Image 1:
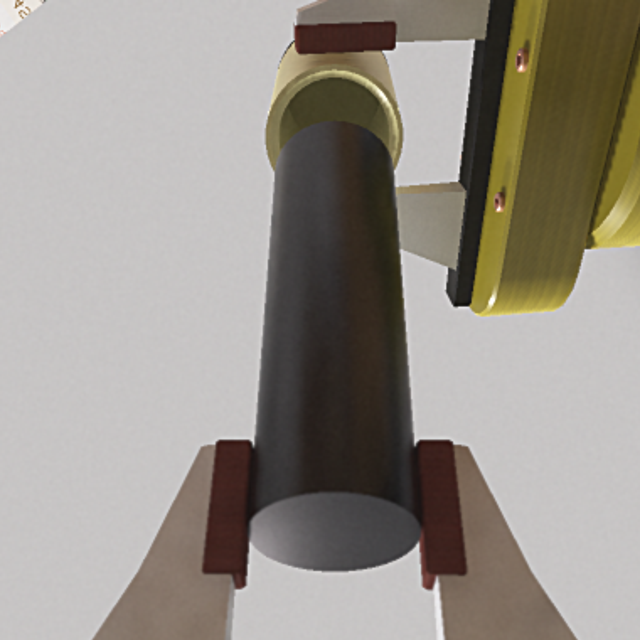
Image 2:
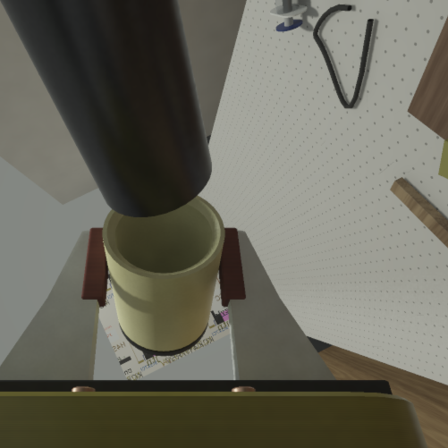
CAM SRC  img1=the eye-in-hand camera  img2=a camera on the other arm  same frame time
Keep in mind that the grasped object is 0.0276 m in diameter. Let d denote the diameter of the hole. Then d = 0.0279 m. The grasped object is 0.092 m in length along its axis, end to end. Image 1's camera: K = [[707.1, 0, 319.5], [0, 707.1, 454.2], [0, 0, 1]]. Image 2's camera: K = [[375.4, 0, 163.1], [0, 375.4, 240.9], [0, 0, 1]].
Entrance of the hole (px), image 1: (334,140)
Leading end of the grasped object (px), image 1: (334,177)
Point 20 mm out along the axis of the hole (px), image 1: (334,170)
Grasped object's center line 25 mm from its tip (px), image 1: (334,250)
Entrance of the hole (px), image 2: (163,228)
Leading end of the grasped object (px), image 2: (156,175)
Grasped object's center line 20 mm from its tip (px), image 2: (129,101)
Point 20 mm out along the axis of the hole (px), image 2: (163,173)
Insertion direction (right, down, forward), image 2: [0.00, 0.65, 0.76]
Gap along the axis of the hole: 19.2 mm
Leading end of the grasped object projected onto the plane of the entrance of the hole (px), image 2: (157,228)
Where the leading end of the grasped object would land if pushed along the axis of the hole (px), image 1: (334,148)
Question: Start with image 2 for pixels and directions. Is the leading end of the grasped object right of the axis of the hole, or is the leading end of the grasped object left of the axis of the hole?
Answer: Left
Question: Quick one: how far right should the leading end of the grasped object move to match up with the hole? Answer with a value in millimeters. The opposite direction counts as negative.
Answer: +1.9
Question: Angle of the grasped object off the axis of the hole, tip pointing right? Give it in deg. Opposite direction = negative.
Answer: +15
